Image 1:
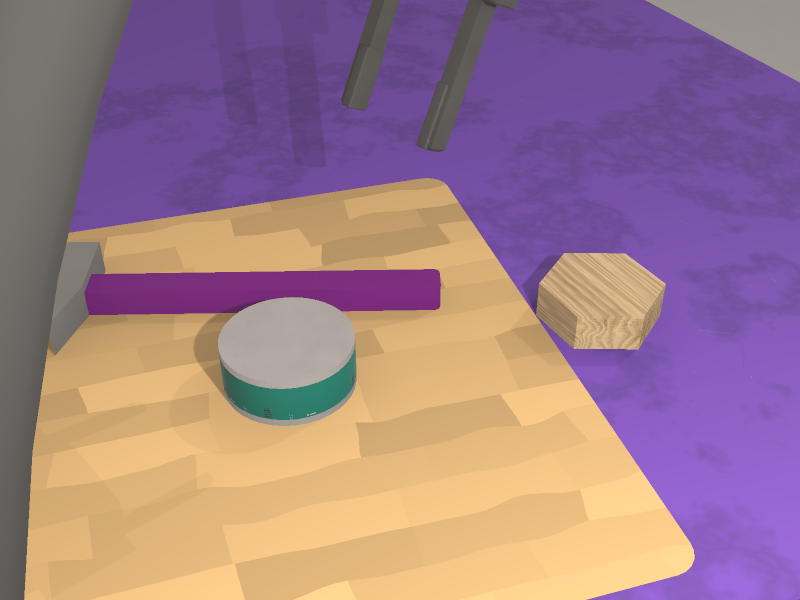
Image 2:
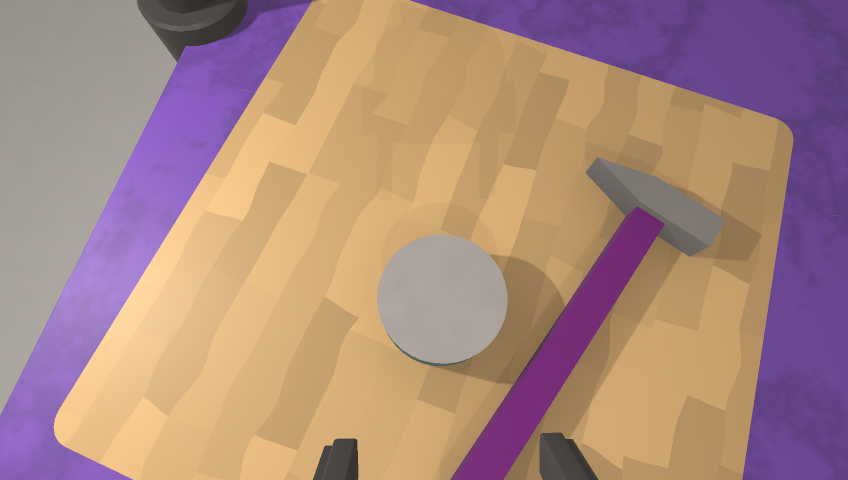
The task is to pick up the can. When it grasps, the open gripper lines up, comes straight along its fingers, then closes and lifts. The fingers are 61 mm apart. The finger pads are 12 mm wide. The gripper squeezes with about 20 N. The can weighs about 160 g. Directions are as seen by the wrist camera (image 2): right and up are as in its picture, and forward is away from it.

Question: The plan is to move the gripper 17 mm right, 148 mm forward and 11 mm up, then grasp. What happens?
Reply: A finger hits the can on the way in.

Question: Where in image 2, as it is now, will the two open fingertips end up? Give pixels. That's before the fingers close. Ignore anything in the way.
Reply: [416, 332] and [507, 330]

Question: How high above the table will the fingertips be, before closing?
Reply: 20 mm
